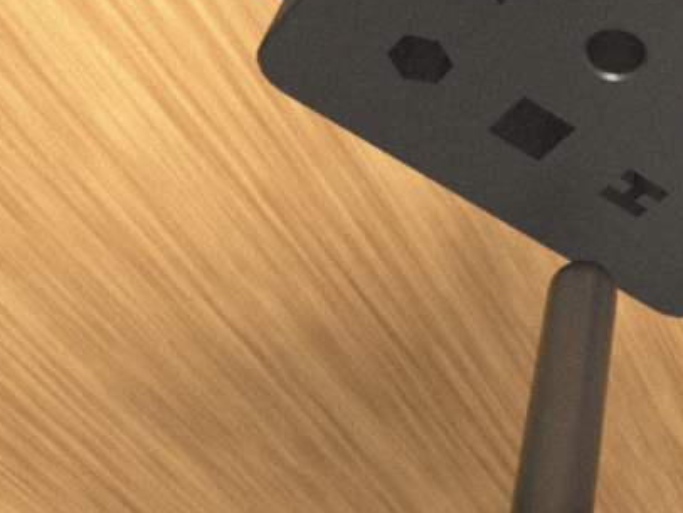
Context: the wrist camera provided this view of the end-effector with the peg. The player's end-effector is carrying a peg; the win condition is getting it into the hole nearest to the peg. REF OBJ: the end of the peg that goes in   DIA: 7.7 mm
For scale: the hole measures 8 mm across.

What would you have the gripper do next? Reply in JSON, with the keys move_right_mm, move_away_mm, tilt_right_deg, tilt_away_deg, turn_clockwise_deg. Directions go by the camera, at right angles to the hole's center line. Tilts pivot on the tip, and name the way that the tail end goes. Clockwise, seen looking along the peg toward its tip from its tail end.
{"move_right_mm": -0.1, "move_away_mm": 0.0, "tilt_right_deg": 0, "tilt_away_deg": 0, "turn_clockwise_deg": 0}
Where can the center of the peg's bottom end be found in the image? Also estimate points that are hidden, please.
(586, 268)
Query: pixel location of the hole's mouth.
(615, 55)
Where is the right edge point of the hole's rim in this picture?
(644, 59)
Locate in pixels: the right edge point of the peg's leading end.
(601, 270)
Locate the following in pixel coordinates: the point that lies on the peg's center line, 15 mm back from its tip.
(569, 386)
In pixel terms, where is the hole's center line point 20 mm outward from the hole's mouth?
(600, 161)
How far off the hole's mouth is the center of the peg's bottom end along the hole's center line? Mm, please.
36.4 mm
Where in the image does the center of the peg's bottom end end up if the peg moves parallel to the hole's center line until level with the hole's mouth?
(616, 55)
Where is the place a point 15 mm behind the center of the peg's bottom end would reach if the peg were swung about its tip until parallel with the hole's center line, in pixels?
(569, 386)
